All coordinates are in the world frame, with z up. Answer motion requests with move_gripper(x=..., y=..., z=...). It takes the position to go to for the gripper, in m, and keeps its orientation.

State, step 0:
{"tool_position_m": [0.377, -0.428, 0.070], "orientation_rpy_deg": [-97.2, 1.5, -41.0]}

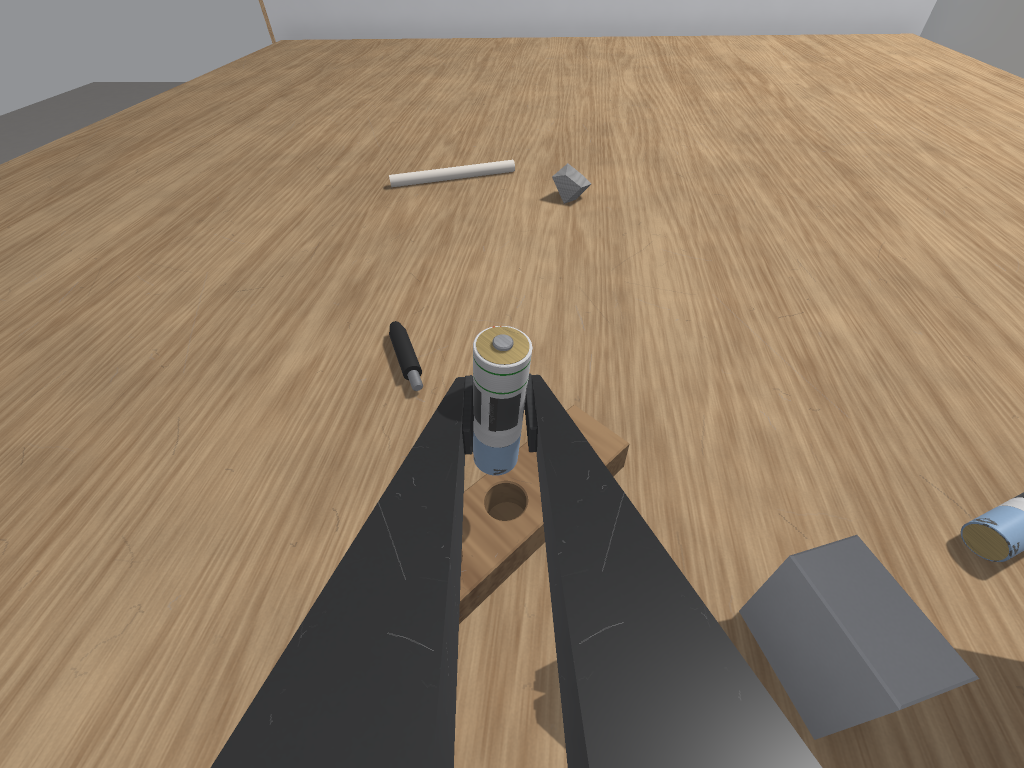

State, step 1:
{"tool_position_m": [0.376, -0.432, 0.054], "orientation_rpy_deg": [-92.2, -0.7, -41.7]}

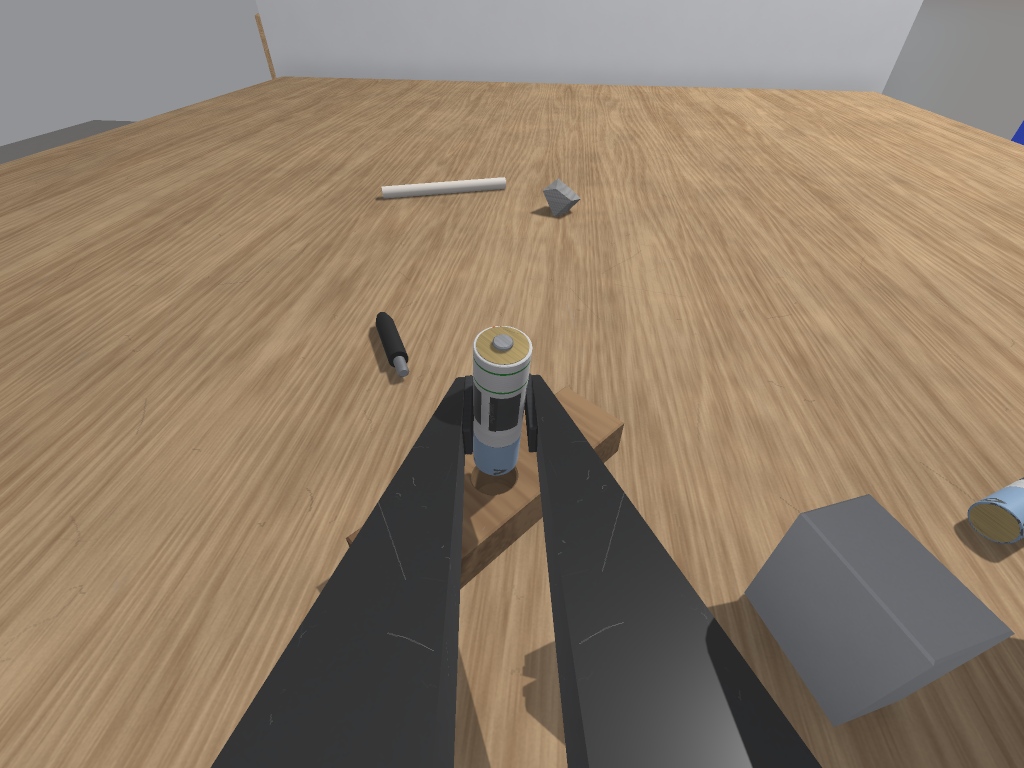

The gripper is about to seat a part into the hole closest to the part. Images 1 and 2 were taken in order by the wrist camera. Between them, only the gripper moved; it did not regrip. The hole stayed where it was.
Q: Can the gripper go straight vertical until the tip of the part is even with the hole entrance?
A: move_gripper(x=0.376, y=-0.432, z=0.044)

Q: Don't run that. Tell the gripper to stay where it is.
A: move_gripper(x=0.376, y=-0.432, z=0.054)

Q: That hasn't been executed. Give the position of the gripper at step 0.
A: [0.377, -0.428, 0.070]

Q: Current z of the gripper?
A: 0.054 m
